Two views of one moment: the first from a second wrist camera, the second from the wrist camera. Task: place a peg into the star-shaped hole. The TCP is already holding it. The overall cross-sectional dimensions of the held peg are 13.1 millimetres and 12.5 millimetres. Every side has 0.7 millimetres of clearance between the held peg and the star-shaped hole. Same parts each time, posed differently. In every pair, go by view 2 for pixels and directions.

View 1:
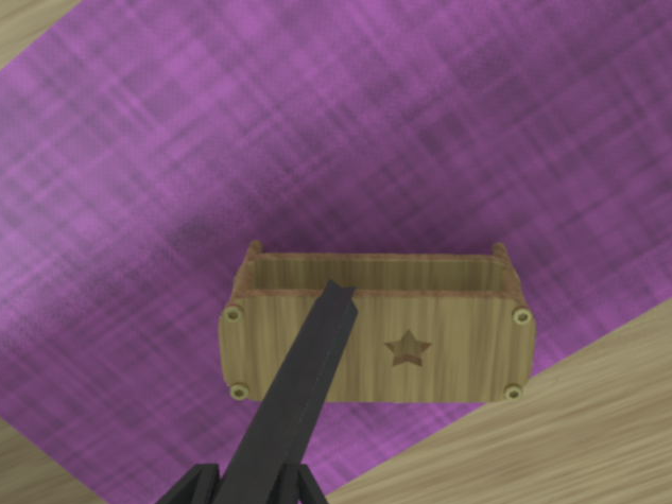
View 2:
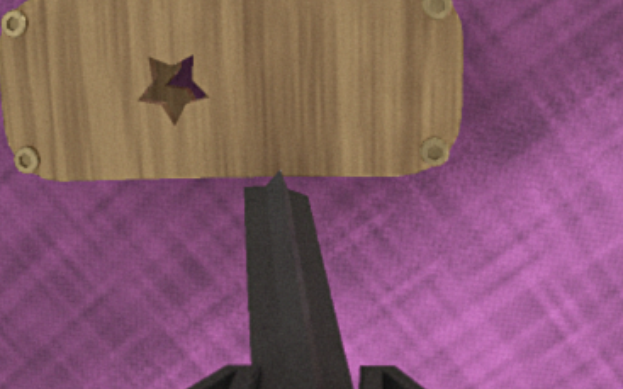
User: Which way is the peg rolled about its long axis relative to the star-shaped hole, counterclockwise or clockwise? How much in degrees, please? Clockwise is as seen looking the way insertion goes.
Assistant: Counterclockwise, 24°
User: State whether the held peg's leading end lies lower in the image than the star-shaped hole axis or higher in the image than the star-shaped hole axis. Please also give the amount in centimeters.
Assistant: Lower, 2.29 cm
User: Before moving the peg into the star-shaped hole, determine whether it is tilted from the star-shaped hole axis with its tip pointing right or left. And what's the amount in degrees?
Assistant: Left, 10°
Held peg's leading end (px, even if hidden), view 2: [274, 200]
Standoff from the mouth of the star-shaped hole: 0.51 cm

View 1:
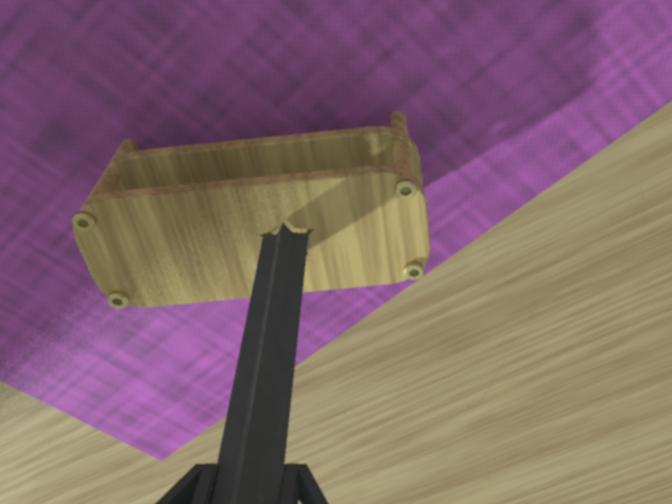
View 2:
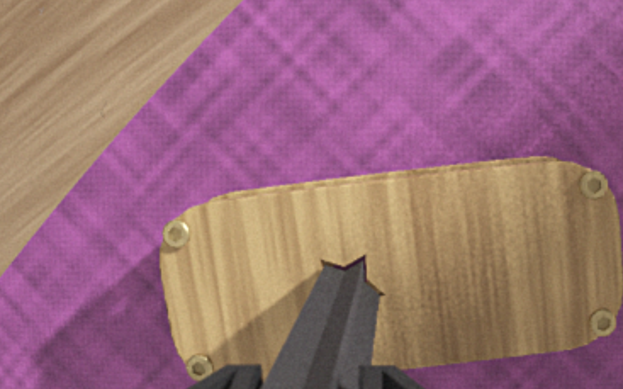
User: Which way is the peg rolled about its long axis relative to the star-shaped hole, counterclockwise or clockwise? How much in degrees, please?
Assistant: 0°
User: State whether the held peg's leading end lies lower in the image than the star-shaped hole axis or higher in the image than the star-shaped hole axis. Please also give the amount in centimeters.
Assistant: Lower, 0.01 cm
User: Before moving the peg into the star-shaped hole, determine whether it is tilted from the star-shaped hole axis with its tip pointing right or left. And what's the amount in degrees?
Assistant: 0°
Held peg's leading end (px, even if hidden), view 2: [347, 288]
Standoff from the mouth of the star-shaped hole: 0.06 cm

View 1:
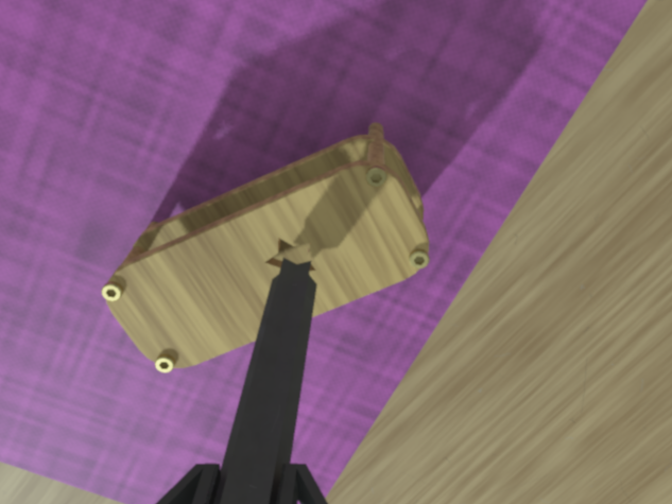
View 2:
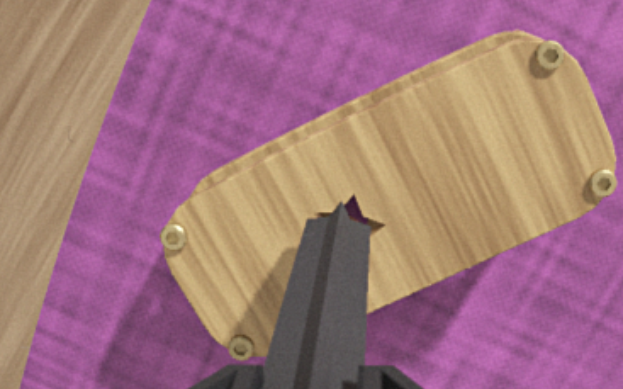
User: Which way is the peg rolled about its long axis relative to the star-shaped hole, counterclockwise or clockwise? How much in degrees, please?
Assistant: Counterclockwise, 2°
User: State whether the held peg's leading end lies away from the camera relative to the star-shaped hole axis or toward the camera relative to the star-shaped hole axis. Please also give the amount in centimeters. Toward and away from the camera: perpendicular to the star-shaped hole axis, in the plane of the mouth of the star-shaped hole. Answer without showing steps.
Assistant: Toward, 0.12 cm
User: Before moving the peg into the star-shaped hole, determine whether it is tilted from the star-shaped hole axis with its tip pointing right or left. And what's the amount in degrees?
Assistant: 0°
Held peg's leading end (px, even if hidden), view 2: [337, 231]
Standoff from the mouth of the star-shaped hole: 0.55 cm

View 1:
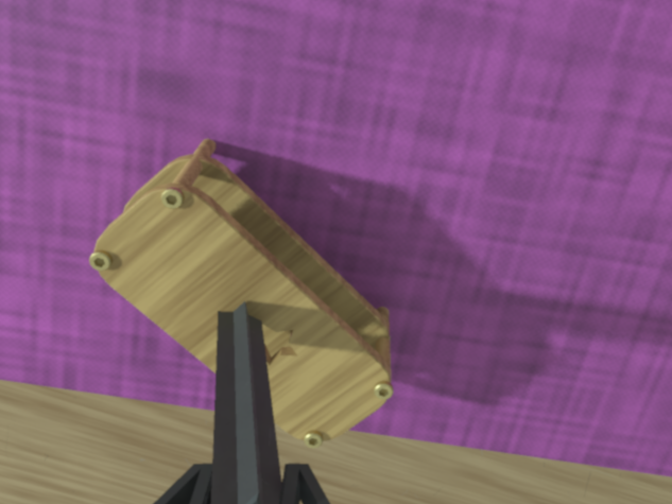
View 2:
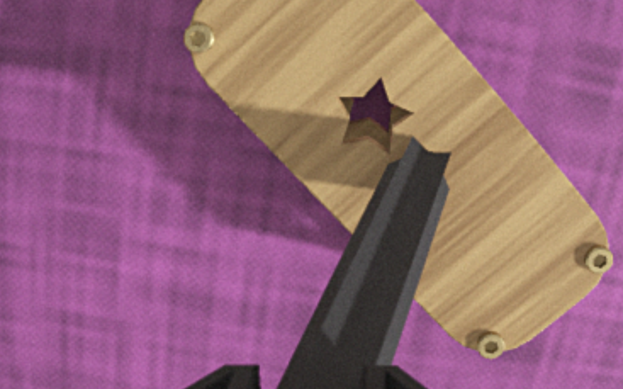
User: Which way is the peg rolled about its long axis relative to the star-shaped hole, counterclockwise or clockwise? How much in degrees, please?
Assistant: Counterclockwise, 28°
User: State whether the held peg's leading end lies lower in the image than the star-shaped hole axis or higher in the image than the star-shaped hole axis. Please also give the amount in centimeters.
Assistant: Lower, 0.94 cm
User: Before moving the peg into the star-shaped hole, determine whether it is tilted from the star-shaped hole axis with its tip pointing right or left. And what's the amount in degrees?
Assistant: Right, 13°
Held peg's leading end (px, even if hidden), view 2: [423, 166]
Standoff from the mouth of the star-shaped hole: 0.18 cm
